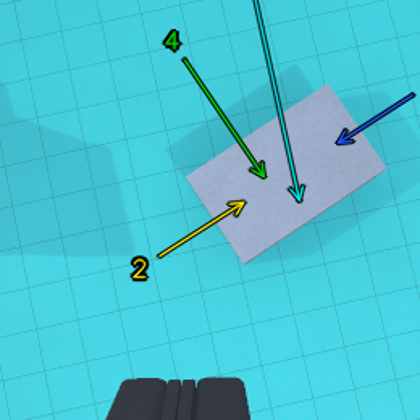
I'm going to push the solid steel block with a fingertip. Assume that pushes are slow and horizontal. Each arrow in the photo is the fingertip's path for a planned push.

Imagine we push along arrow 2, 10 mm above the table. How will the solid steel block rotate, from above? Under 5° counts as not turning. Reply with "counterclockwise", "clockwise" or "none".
none
